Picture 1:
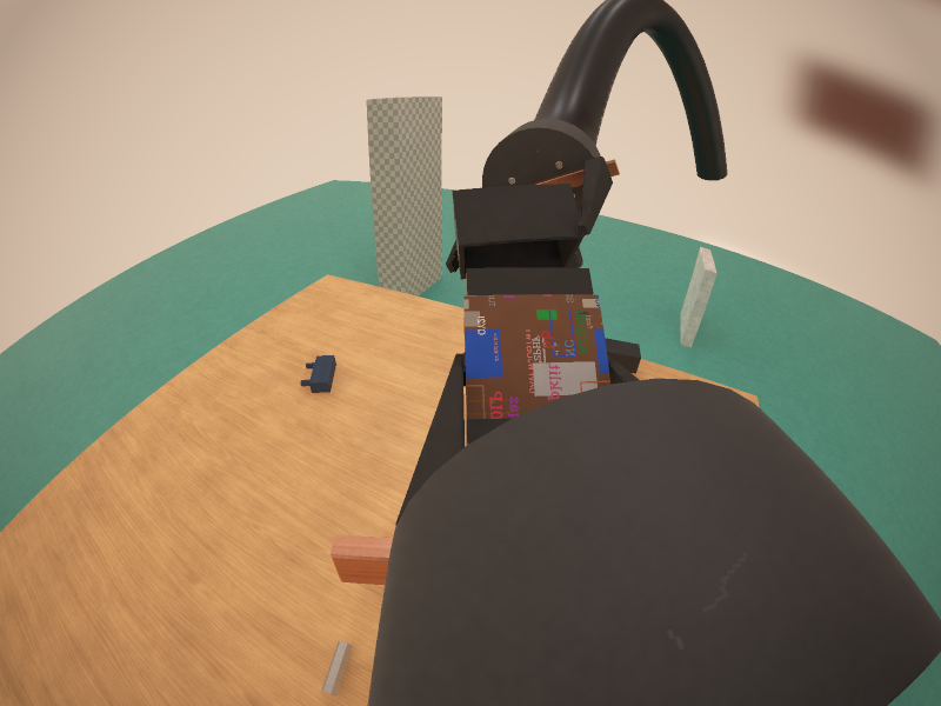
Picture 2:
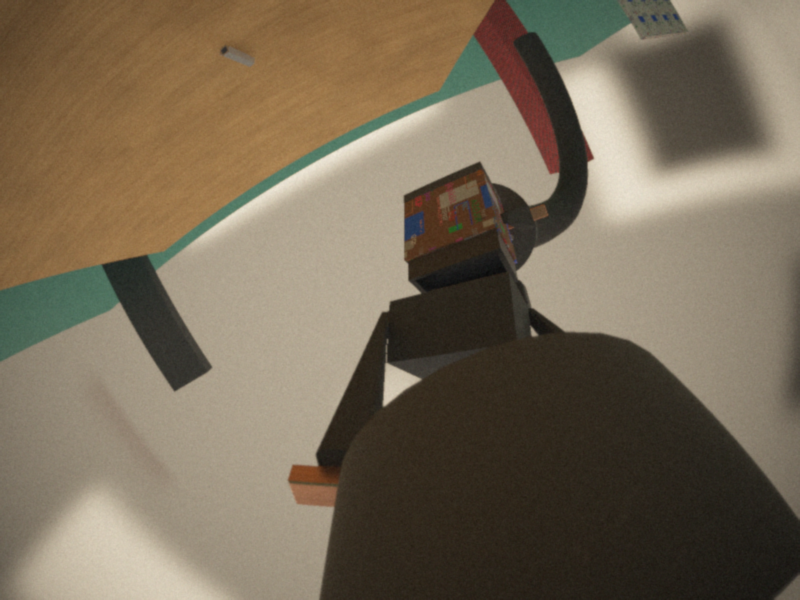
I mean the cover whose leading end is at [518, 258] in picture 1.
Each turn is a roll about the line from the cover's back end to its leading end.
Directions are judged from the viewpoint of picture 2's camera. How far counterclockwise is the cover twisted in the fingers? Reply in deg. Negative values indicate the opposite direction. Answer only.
31
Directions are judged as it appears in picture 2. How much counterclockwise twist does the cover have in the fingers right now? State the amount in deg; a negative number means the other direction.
31
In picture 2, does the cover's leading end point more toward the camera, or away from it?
away
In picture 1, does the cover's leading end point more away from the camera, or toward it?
toward
